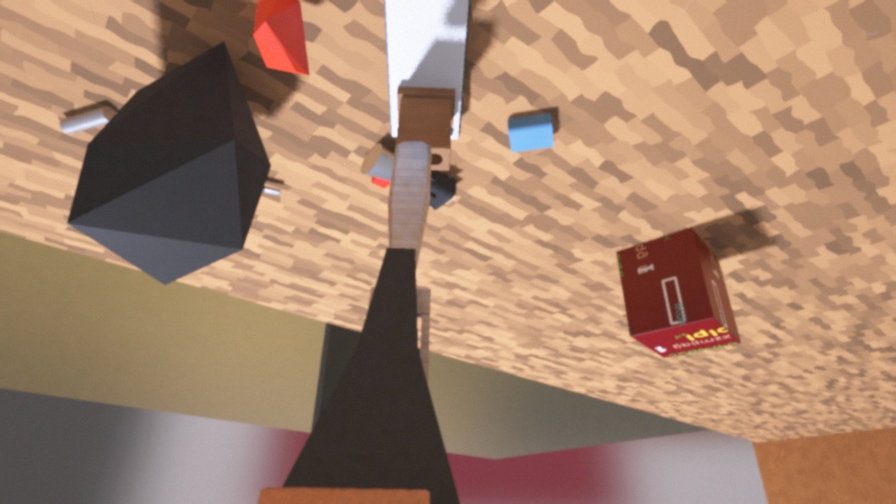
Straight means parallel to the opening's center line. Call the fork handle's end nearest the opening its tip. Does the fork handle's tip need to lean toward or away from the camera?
It needs to lean toward the camera.
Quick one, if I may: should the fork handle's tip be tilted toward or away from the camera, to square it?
Toward
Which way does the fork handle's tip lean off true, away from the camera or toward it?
Away
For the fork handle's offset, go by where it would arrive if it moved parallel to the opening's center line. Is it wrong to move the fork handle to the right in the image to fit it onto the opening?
No
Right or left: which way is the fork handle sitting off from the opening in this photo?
left
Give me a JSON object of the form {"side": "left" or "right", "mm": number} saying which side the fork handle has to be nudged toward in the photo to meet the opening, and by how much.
{"side": "right", "mm": 4.5}
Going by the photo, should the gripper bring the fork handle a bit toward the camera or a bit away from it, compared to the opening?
A bit away from the camera, 9.7 mm.
